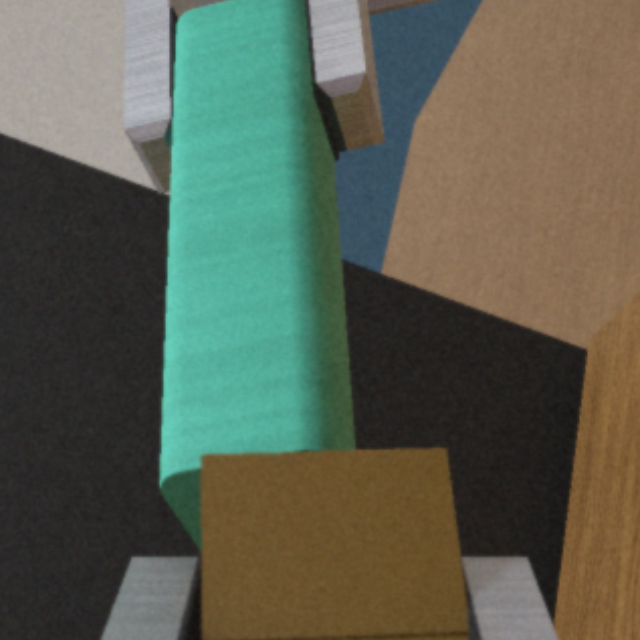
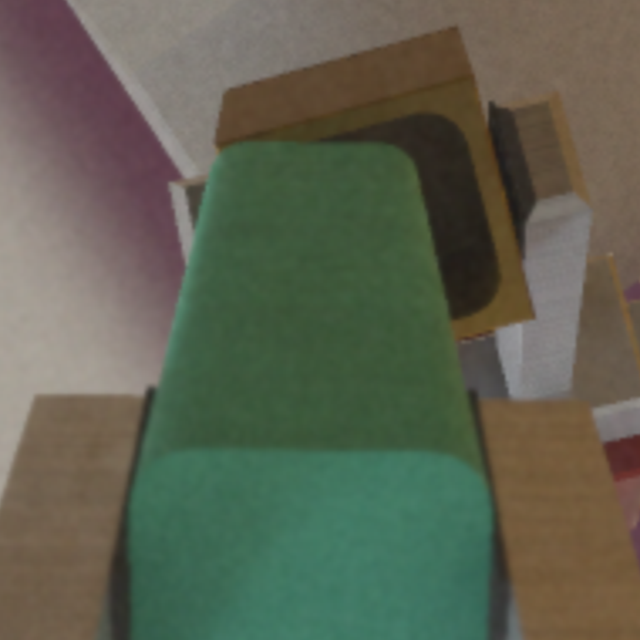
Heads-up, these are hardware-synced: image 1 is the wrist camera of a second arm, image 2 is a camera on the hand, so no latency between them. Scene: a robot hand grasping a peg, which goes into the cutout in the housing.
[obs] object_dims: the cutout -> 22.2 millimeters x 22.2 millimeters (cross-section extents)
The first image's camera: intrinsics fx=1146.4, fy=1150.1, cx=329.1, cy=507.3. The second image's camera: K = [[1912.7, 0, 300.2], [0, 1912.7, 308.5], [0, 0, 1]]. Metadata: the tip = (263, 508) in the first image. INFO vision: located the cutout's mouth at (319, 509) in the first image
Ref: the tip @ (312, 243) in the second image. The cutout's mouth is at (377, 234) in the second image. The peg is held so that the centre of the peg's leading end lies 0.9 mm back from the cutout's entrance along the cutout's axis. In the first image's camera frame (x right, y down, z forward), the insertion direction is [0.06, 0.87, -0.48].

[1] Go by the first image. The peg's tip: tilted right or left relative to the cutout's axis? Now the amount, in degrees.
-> left, 0.8°
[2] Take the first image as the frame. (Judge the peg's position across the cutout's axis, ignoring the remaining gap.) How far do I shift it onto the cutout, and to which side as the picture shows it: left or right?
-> 6.6 mm to the right
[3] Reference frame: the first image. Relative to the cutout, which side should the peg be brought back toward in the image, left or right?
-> Right
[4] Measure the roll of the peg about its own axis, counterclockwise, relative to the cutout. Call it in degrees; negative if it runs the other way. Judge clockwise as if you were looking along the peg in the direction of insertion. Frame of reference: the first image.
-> -16.3
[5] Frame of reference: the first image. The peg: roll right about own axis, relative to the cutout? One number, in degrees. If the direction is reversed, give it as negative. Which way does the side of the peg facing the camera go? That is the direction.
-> -16.3
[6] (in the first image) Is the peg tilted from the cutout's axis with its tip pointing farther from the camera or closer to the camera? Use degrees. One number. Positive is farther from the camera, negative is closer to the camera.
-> -3.1
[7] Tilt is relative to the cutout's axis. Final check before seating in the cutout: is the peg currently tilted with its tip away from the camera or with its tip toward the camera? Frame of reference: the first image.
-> It is tilted with its tip 3.1° toward the camera.
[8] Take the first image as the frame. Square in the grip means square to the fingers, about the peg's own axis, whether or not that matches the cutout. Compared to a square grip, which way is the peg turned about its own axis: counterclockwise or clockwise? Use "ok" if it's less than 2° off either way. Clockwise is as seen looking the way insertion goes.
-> ok
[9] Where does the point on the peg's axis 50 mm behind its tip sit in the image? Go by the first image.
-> (257, 210)
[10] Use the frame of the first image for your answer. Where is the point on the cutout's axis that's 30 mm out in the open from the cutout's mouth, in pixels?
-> (306, 308)
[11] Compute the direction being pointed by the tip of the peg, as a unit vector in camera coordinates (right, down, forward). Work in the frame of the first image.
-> [0.05, 0.85, -0.53]
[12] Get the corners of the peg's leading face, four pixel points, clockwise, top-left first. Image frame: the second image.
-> (208, 141), (418, 143), (413, 343), (209, 341)
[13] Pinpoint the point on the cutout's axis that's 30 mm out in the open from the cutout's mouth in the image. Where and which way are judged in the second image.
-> (387, 341)
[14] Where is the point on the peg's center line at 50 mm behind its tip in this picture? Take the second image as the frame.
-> (311, 414)
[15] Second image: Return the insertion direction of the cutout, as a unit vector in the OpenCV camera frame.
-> [0.01, -0.34, 0.94]
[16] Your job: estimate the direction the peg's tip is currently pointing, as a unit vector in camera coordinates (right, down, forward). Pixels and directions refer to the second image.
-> [0.01, -0.29, 0.96]
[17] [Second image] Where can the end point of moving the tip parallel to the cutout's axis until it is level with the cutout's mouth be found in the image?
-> (312, 241)
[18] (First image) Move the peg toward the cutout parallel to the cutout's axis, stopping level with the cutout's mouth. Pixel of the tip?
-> (264, 515)
